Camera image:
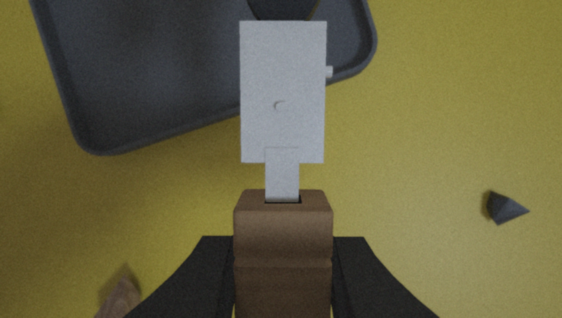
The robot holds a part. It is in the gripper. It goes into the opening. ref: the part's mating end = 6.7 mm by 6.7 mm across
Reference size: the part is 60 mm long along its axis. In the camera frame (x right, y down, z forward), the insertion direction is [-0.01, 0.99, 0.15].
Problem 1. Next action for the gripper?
It's lined up and straight, so slide it straight in.
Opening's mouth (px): (283, 198)
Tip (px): (282, 198)
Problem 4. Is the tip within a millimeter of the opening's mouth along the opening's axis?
Yes
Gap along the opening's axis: 0.2 mm
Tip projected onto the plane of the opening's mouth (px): (282, 198)
